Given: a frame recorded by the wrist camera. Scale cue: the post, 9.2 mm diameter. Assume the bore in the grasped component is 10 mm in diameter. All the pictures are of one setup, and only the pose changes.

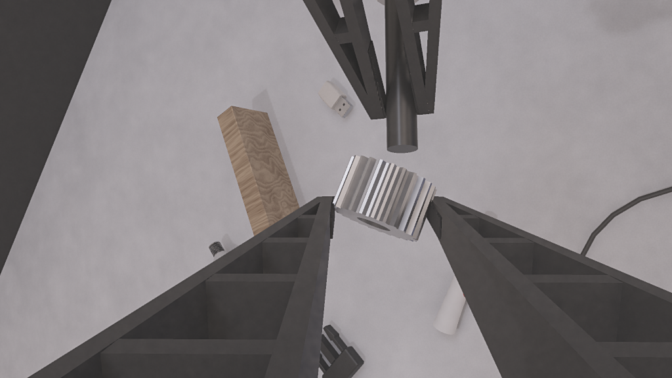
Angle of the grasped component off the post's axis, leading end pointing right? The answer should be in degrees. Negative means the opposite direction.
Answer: +22
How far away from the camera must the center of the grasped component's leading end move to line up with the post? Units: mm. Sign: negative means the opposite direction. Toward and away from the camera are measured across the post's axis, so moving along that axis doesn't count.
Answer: +6.4
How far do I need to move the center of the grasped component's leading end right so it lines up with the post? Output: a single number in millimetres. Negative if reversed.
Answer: +2.8
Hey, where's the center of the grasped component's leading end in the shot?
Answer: [392, 174]
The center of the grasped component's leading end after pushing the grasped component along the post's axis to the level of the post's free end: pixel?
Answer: [392, 143]
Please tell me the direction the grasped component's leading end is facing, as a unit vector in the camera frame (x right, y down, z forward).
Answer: [0.37, -0.92, 0.15]

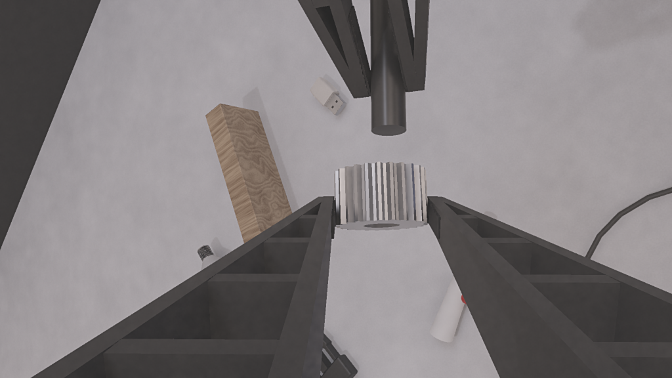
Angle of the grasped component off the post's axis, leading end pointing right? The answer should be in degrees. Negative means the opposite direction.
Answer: -1
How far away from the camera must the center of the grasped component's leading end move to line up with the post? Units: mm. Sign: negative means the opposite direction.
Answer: -12.3
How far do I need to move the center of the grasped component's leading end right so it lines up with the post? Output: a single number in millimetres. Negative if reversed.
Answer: +2.7
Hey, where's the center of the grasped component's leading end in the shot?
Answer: [379, 172]
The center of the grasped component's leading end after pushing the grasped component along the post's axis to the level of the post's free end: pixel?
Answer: [379, 144]
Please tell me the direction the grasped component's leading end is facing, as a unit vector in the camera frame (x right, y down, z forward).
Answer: [-0.02, -0.98, 0.19]

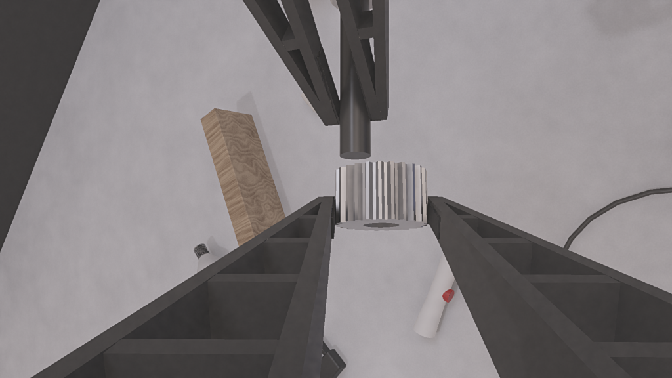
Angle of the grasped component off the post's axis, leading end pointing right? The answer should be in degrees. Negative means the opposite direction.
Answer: 0
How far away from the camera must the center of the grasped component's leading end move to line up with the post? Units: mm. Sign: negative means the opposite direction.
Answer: +4.7
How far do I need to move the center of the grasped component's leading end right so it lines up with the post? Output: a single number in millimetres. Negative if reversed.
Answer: -7.2
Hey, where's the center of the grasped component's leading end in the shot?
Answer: [380, 172]
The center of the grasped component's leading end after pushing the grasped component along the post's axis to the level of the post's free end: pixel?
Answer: [380, 151]
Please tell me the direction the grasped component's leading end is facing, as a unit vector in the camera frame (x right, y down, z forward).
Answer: [0.00, -0.98, 0.20]

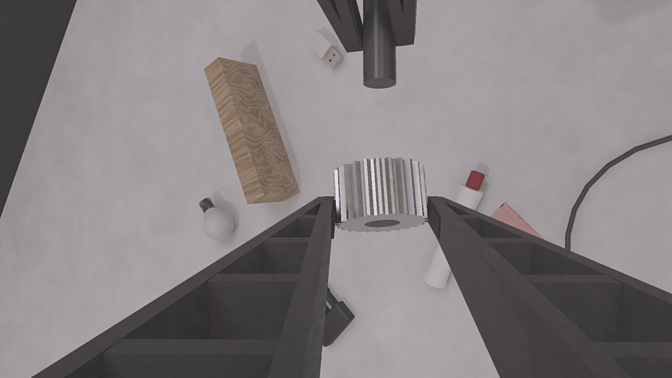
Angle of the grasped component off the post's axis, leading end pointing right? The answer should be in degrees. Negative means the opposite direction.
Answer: -4
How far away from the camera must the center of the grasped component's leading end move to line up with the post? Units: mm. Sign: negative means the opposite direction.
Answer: -6.6
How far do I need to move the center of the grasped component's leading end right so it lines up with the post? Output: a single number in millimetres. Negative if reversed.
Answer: +0.5
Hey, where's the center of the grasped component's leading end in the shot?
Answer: [378, 171]
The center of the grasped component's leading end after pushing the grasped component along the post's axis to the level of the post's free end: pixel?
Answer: [377, 91]
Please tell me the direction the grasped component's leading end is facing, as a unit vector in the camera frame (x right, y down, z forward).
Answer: [-0.05, -0.96, 0.26]

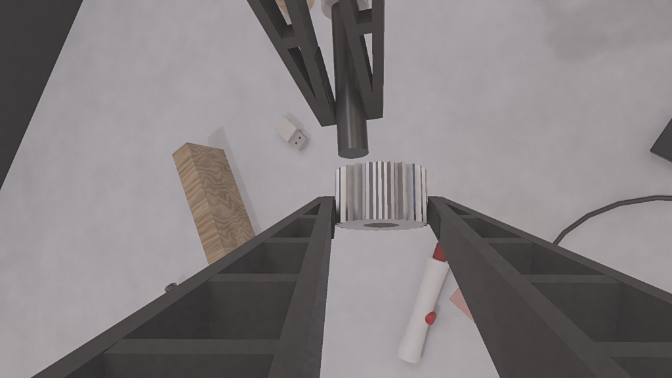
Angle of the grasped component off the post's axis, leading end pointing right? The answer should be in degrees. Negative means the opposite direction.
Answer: +3
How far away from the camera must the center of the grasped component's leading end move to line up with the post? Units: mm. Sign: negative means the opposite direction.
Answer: +6.1
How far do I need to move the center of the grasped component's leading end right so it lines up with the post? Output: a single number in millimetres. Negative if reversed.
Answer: -7.5
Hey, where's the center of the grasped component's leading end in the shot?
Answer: [380, 172]
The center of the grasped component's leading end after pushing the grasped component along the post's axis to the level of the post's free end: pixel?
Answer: [378, 144]
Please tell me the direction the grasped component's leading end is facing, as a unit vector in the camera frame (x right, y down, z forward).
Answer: [0.00, -0.98, 0.20]

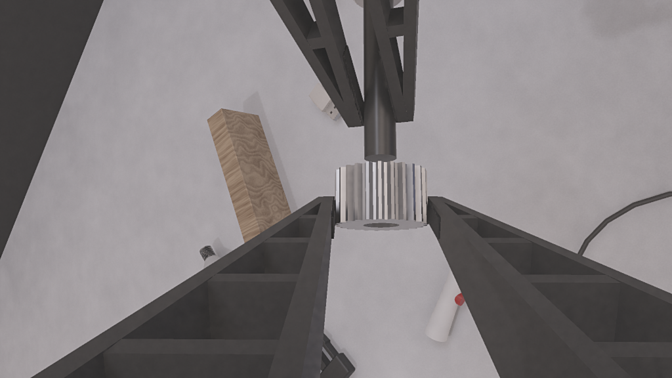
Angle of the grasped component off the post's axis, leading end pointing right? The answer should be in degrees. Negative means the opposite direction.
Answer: 0
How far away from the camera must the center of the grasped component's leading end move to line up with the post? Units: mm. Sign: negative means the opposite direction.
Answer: 0.0
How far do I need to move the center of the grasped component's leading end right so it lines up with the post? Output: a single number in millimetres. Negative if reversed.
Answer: 0.0
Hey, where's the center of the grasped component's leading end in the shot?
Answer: [380, 172]
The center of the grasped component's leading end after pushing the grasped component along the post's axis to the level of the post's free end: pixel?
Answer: [380, 158]
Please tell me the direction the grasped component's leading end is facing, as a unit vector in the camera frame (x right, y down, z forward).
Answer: [0.00, -0.98, 0.20]
